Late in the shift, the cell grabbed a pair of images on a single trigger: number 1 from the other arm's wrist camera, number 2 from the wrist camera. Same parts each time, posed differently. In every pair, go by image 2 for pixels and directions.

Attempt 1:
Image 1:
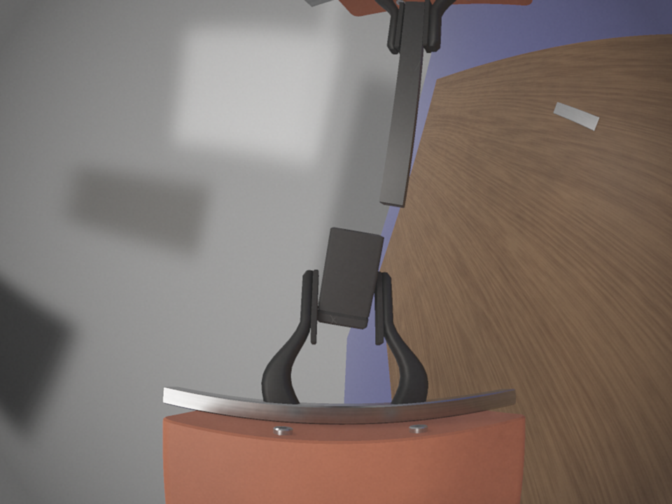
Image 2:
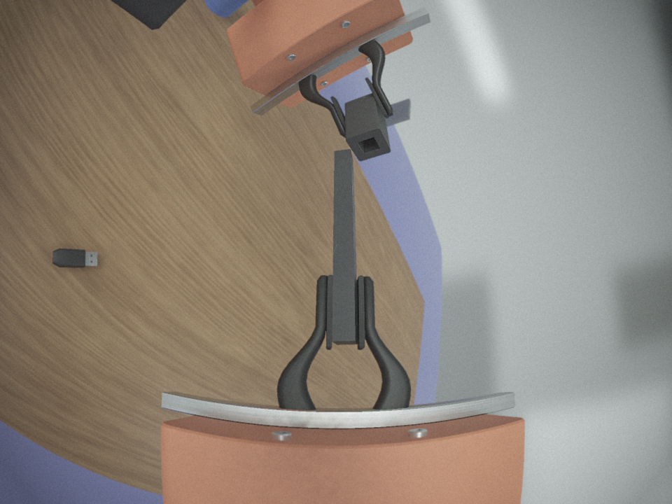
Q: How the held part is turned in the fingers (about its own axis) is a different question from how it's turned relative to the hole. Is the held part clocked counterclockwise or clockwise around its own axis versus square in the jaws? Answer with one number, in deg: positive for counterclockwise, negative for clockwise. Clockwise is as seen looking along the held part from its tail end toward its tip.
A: 13
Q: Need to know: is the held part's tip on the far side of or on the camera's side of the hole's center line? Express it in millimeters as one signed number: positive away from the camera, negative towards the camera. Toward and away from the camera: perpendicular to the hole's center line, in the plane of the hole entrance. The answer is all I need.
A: -4.8
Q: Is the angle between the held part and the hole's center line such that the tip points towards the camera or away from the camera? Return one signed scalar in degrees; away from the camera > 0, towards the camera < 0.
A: 0
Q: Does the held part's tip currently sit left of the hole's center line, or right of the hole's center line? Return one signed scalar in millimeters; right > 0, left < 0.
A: -12.0
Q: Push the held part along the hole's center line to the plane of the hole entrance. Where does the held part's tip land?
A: (343, 139)

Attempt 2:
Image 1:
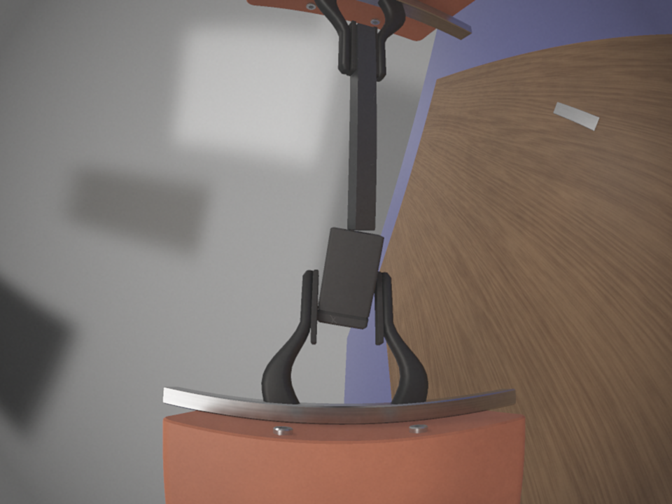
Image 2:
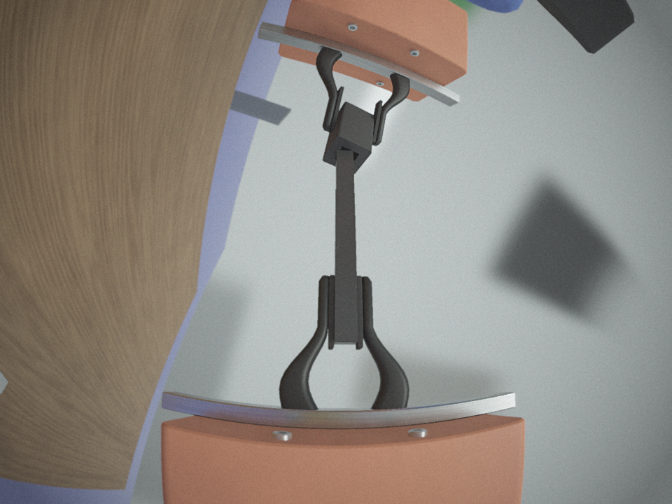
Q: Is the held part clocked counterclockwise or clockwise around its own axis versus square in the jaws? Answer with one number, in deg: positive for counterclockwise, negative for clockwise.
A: 0
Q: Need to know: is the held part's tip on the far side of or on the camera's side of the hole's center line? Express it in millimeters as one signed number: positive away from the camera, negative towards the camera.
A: -0.9
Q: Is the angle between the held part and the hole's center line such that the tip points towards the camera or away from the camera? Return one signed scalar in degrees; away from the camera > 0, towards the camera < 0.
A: -3
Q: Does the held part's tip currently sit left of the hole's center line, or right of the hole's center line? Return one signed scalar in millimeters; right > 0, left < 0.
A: -1.0
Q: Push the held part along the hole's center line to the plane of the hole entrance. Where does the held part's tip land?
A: (344, 154)
